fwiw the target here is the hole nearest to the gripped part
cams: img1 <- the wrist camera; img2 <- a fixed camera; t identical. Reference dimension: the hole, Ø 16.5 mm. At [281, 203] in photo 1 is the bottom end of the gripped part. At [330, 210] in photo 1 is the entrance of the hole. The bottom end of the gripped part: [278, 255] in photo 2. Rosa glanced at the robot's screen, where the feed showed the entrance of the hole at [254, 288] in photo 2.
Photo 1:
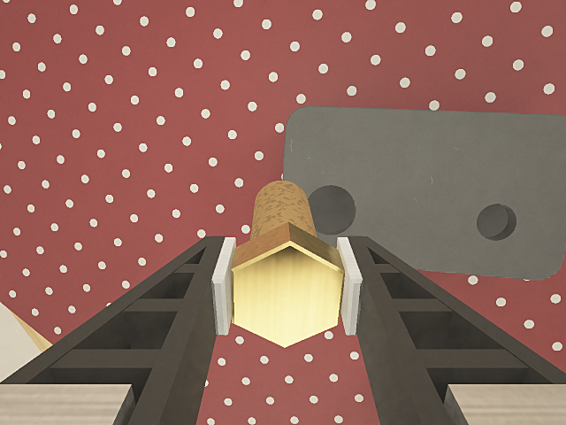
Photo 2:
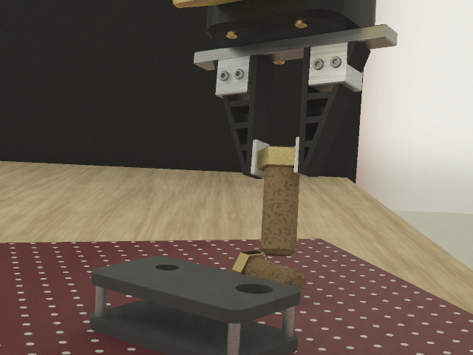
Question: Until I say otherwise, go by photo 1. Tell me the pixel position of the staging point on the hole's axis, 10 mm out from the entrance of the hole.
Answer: [330, 215]
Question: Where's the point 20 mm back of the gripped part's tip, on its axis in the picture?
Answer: [283, 235]
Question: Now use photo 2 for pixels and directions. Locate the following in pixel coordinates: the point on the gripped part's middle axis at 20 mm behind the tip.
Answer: [280, 207]
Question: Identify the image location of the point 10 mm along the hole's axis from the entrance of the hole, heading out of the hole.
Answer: [255, 266]
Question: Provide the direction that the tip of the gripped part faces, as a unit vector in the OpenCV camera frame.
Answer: [-0.06, 0.98, -0.18]
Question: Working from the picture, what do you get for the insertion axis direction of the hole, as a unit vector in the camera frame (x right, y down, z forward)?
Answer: [-0.05, 0.99, 0.12]
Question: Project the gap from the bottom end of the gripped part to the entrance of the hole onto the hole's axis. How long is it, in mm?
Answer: 17.8 mm
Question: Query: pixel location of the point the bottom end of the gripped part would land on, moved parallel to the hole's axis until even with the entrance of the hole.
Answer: [275, 296]
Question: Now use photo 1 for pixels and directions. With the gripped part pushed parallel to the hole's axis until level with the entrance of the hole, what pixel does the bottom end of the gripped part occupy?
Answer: [289, 196]
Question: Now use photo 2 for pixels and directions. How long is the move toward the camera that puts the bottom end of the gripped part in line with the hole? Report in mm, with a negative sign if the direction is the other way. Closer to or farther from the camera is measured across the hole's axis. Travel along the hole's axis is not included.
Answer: -10.7
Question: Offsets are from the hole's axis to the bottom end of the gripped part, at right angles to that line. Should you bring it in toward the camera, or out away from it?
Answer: Out away from it
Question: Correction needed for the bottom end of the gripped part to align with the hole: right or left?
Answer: left
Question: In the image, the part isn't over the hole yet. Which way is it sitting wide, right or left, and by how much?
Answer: Right, 9.3 mm
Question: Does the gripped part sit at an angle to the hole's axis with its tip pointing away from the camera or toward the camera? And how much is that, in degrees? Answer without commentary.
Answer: 17.2° toward
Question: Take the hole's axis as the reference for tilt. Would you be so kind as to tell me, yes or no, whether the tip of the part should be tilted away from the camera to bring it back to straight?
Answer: Yes
